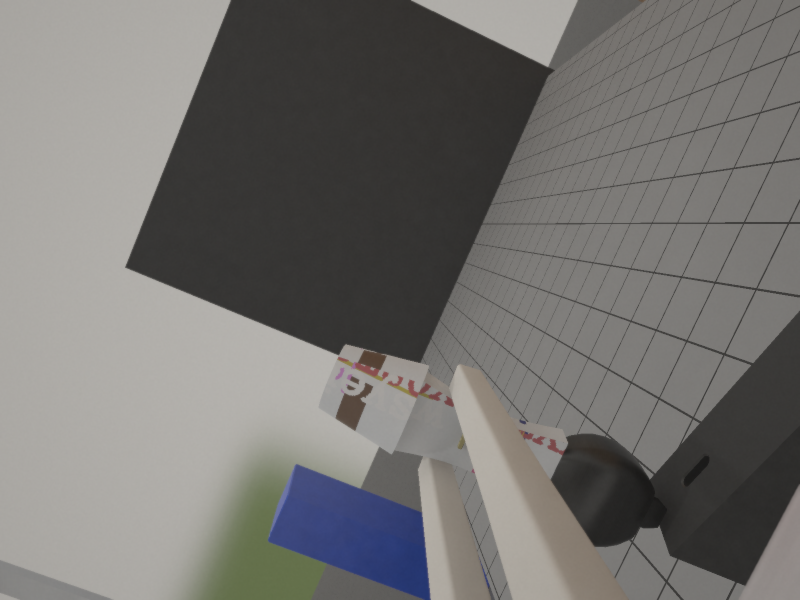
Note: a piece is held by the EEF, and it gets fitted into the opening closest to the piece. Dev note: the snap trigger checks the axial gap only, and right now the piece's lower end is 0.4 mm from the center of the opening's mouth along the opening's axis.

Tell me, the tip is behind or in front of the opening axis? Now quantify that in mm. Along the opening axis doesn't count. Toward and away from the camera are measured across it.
behind, 5 mm
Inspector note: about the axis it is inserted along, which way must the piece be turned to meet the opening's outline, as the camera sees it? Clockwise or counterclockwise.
clockwise
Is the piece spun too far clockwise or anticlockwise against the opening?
anticlockwise
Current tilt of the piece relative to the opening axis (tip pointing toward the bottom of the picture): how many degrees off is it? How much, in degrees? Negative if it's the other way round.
+1
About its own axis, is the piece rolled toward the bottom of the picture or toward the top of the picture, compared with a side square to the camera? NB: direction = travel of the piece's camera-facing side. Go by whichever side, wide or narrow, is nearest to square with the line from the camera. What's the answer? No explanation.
down
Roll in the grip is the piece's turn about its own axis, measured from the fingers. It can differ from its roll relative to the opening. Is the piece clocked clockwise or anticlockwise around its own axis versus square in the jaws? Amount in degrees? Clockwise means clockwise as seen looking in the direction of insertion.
anticlockwise, 2°
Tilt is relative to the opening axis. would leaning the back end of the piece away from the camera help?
no
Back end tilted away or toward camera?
away
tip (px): (661, 518)
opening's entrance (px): (695, 470)
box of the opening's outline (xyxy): [682, 455, 708, 485]
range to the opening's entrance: 14.5 cm
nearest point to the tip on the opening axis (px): (693, 470)
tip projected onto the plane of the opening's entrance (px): (663, 518)
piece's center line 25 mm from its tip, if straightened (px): (556, 475)
